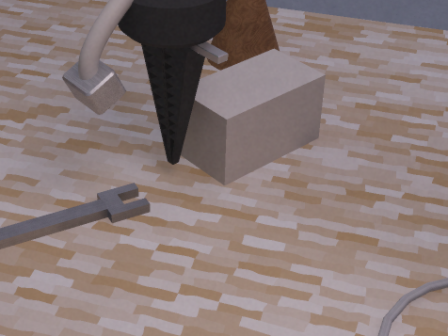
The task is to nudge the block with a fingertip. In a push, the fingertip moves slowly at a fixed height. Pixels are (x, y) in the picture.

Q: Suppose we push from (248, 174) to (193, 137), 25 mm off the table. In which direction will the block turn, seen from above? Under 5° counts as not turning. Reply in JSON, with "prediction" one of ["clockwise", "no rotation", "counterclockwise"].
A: {"prediction": "clockwise"}

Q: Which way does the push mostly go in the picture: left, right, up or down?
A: left
